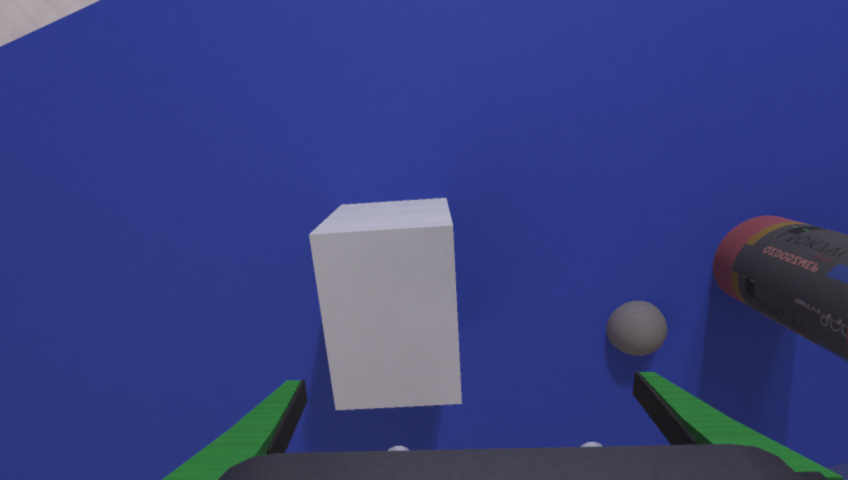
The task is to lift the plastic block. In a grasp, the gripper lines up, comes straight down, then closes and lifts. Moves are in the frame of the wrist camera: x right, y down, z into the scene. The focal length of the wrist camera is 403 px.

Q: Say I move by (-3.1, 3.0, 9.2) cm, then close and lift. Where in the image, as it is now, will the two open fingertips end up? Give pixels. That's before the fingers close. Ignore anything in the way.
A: (299, 381) and (486, 377)

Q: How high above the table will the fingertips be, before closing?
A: 3.5 cm

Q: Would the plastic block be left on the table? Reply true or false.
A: true
